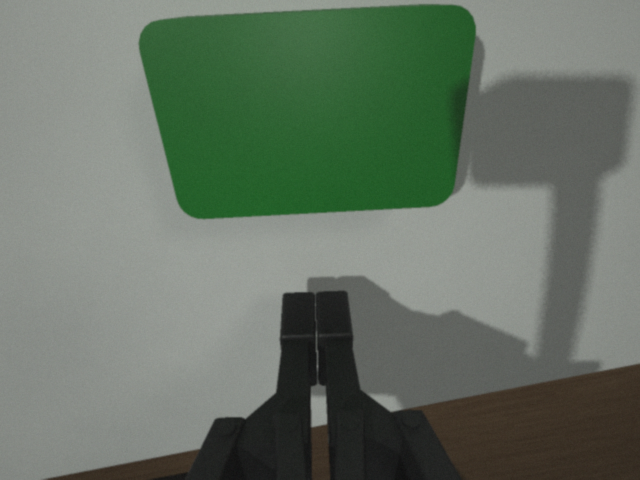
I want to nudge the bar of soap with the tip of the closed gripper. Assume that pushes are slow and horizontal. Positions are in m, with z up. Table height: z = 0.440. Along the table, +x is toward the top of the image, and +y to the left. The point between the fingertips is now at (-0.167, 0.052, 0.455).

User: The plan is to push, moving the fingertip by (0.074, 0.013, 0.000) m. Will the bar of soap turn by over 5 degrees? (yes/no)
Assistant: yes

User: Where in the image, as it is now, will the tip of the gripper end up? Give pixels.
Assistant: (264, 108)

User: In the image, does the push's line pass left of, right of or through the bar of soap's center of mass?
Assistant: Left of it
